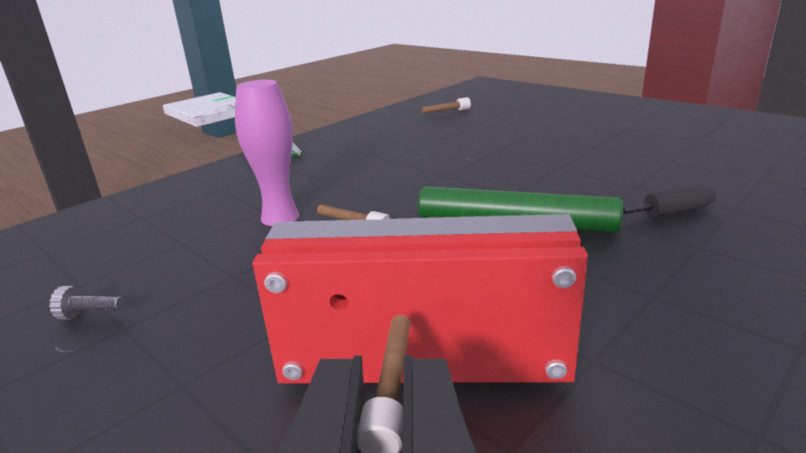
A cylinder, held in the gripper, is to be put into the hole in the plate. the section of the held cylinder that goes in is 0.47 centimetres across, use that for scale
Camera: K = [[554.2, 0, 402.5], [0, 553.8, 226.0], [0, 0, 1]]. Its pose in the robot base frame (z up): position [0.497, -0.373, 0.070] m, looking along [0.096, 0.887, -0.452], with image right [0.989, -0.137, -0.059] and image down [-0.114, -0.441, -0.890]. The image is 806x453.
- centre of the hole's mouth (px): (338, 302)
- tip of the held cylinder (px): (400, 322)
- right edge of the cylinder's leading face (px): (410, 324)
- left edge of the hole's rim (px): (329, 300)
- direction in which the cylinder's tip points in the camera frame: [0.11, -0.46, 0.88]
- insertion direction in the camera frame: [0.06, -0.46, 0.89]
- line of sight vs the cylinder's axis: 37.9 degrees
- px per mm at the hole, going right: 3.8
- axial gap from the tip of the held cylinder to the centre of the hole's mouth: 9.0 mm
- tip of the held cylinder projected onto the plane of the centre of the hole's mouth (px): (403, 301)

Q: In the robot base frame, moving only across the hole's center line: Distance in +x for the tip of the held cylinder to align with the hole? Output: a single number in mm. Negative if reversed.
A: -16.5

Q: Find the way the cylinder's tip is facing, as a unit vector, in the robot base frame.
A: [0.25, 0.97, 0.00]

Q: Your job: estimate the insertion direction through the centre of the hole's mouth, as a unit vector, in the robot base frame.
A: [0.19, 0.98, 0.00]

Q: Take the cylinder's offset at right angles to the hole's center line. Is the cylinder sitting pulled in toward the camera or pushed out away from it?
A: Pulled in toward the camera, 3.9 mm.

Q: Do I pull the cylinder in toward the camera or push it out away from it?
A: Push it out away from the camera, 3.9 mm.

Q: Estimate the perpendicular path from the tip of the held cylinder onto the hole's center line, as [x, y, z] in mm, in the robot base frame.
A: [-16.5, 3.3, 0.1]

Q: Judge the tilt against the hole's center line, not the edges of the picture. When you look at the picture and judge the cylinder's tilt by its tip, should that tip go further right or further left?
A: The tip should go further left.

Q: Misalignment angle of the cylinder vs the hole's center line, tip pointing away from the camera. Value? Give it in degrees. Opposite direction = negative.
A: -1.0
